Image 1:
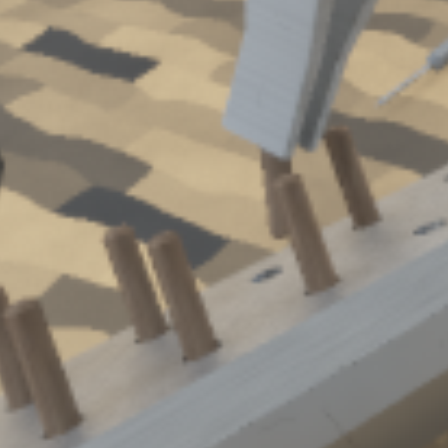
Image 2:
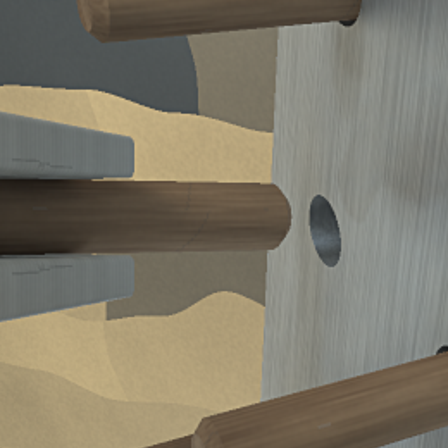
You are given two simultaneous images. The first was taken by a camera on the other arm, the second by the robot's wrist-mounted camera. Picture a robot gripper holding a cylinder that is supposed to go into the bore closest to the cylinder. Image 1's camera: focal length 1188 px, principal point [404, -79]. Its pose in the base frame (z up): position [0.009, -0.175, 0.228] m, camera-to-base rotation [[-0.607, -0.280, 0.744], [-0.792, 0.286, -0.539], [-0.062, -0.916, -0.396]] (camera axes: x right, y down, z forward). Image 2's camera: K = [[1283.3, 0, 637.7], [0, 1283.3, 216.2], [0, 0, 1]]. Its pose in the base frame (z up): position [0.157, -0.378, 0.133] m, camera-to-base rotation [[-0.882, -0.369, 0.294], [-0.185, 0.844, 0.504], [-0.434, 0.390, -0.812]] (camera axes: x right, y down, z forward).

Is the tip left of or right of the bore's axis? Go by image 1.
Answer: right

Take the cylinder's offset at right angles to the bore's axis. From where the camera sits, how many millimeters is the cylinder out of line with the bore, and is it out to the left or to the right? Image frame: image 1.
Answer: 8 mm, to the right

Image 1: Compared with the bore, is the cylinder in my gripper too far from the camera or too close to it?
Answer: It's too close to the camera.

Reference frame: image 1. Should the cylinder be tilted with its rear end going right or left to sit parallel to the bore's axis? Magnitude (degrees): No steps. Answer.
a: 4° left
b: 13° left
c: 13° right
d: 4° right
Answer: b

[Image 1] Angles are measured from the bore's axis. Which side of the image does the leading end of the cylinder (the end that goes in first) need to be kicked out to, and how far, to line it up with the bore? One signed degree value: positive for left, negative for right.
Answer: -13°

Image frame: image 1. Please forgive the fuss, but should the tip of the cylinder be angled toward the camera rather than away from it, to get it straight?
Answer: No

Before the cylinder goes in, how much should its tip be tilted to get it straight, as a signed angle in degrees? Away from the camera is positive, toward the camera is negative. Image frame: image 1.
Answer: +3°
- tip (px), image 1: [284, 236]
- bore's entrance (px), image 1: [266, 275]
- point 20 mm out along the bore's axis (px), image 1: [241, 204]
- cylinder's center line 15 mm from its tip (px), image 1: [278, 179]
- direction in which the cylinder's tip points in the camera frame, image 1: [0.12, 0.99, -0.08]
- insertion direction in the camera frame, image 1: [0.33, 0.94, 0.01]
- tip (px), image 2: [280, 216]
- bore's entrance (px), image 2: [324, 231]
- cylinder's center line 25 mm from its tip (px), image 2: [61, 216]
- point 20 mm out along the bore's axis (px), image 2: [164, 262]
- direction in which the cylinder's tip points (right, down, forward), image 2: [0.70, 0.00, 0.71]
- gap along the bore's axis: 8 mm
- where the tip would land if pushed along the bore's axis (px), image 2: [344, 204]
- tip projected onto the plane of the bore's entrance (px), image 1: [294, 265]
